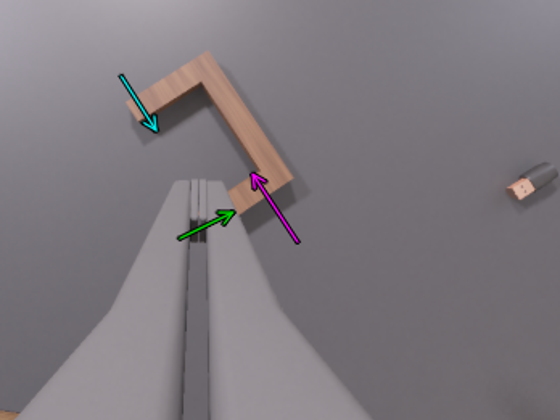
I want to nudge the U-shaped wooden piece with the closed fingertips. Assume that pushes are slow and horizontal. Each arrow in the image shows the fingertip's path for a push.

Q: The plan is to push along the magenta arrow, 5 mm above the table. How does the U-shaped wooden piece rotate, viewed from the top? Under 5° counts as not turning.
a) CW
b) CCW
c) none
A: c
